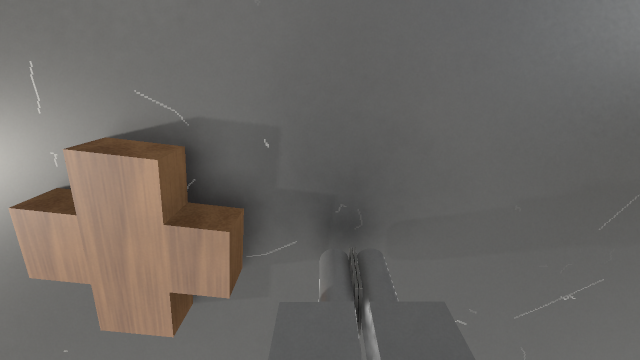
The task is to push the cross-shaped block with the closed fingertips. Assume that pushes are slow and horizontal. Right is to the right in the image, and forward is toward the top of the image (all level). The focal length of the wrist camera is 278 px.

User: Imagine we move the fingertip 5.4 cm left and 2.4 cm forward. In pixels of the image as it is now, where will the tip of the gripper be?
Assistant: [204, 211]

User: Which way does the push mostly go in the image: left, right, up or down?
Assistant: left

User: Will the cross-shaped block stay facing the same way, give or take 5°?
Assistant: No
